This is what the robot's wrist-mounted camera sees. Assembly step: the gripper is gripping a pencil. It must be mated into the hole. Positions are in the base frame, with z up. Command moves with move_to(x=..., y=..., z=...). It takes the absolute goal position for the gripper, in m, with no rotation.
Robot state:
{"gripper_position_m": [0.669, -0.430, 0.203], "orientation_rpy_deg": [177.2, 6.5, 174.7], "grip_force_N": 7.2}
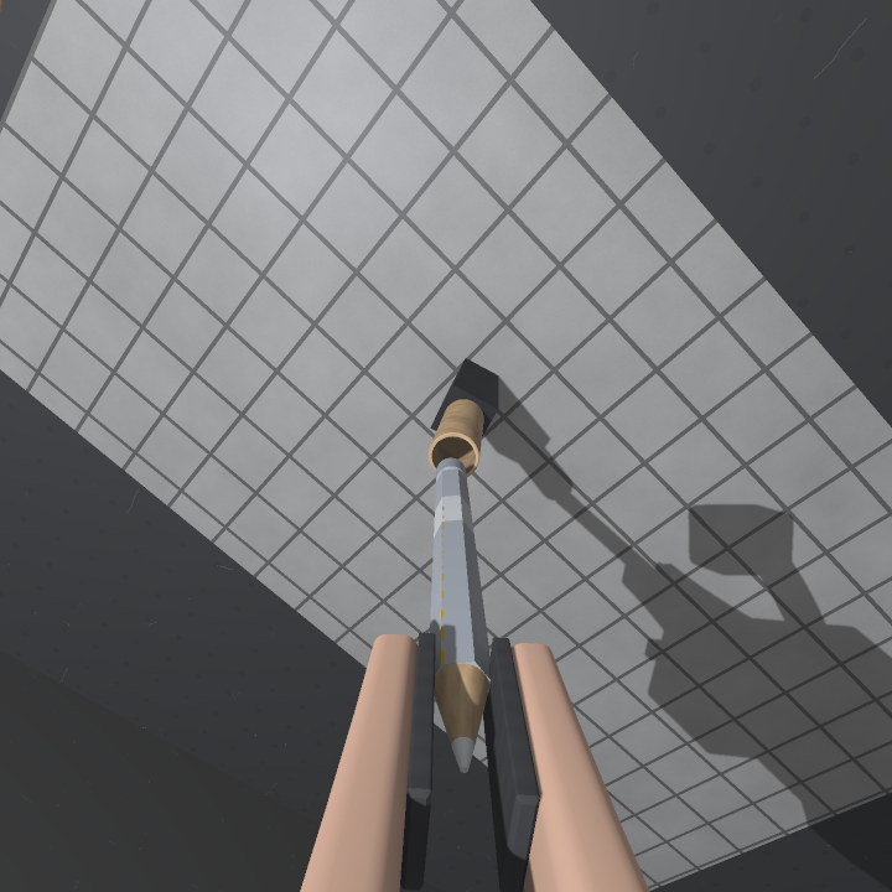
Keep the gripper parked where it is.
move_to(x=0.669, y=-0.430, z=0.203)
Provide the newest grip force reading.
7.2 N
